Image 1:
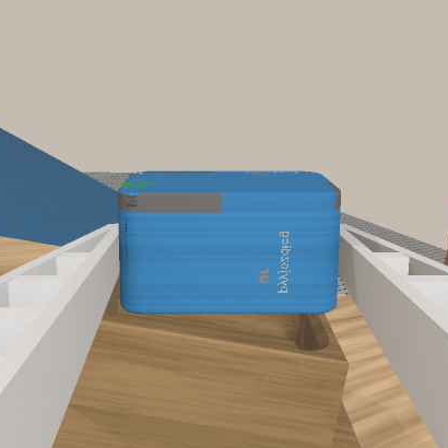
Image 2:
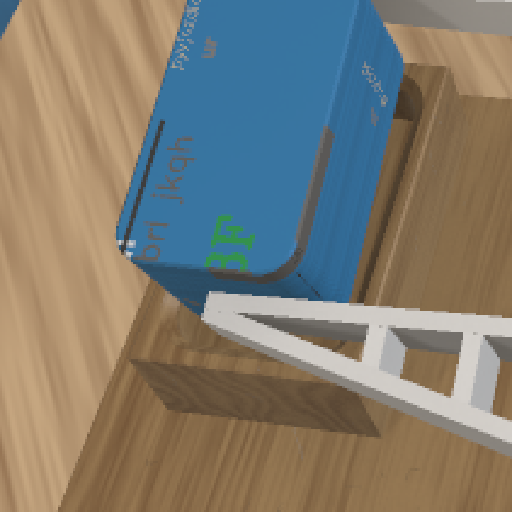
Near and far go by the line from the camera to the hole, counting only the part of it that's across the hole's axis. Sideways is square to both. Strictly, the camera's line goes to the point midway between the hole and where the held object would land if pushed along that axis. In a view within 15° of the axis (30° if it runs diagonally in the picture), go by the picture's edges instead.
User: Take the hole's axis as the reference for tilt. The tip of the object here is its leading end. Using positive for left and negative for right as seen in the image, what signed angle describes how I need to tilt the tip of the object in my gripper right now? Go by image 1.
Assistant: 10°
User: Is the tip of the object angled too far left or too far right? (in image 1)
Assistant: Too far right
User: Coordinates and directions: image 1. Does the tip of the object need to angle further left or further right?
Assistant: Further left
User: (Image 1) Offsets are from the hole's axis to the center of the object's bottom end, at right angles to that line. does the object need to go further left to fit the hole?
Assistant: yes
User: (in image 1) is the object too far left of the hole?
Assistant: no
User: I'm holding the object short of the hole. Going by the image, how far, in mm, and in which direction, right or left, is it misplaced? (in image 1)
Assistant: 2.8 mm, right
